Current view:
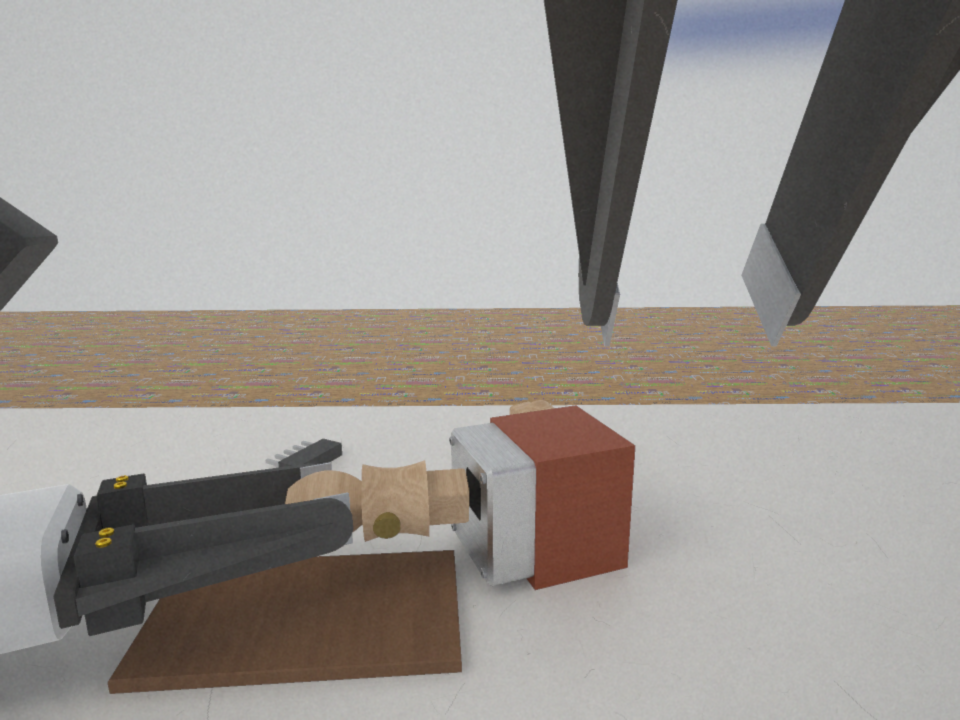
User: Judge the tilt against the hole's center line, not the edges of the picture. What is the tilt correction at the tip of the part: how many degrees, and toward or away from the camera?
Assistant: 11° away from the camera

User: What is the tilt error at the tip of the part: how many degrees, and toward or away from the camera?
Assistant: 11° toward the camera

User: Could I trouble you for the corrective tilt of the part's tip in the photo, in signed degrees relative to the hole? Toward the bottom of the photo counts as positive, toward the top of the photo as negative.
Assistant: -6°
